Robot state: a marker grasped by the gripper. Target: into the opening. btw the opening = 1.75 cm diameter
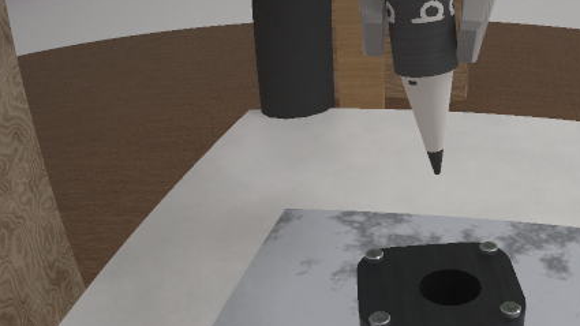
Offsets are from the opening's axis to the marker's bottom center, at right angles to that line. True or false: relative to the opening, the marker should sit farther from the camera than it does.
False
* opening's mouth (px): (450, 286)
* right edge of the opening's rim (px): (481, 287)
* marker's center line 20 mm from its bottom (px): (430, 107)
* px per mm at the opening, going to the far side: 2.1
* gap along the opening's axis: 26.5 mm
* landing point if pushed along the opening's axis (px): (436, 252)
